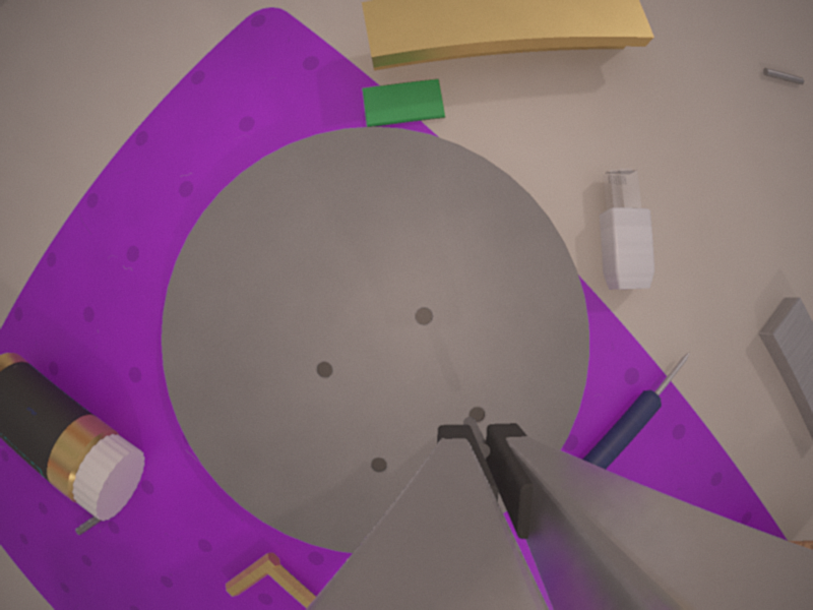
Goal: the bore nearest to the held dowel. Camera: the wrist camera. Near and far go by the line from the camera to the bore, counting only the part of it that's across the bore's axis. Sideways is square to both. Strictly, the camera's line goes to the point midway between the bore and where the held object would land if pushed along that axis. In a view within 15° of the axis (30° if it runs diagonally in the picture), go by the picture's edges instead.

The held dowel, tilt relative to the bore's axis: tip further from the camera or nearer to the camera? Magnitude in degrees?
0°
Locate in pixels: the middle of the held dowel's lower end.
(469, 422)
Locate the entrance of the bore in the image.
(477, 415)
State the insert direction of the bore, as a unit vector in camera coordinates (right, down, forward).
[0.02, -0.01, 1.00]
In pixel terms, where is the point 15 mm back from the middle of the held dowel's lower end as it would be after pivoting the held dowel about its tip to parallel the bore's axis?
(475, 436)
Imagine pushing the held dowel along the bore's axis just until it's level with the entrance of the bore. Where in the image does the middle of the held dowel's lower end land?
(466, 416)
